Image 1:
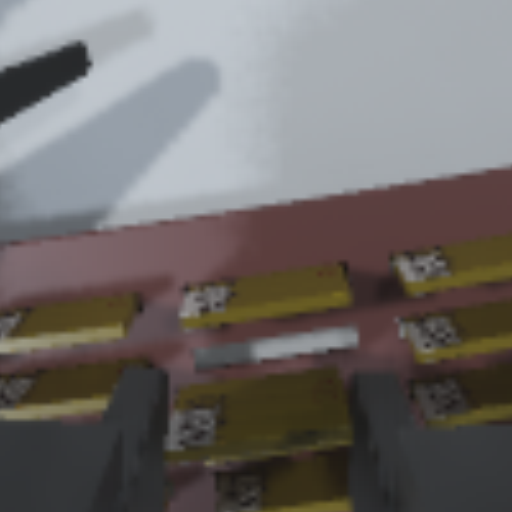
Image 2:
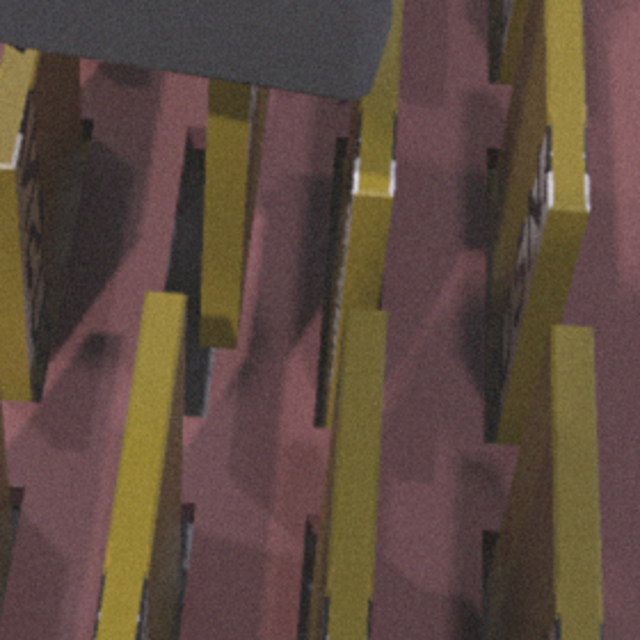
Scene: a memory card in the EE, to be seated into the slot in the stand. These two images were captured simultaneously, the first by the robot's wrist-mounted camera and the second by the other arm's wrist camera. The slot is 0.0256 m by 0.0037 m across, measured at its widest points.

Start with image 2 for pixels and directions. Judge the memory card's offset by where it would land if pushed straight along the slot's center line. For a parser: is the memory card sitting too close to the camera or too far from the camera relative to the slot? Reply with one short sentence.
It is too close to the camera.
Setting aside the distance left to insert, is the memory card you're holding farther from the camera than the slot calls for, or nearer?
Nearer
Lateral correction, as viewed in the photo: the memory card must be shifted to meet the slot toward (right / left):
Left
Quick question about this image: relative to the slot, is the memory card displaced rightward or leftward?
It's displaced rightward.
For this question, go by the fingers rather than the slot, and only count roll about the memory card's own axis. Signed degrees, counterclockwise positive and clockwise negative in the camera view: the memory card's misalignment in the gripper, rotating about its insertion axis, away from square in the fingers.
9°
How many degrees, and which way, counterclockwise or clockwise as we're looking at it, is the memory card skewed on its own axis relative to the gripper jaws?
9 degrees counterclockwise
